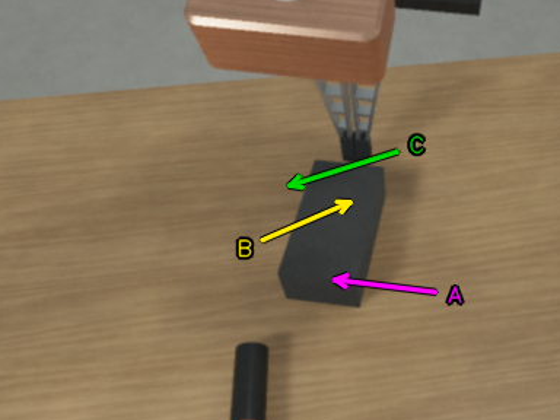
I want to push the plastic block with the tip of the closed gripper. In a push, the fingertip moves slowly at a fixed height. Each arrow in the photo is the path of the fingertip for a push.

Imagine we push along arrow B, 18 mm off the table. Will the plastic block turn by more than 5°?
Yes

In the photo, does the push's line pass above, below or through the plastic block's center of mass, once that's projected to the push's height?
Above it

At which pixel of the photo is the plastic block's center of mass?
(336, 230)

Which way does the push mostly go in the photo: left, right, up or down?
right
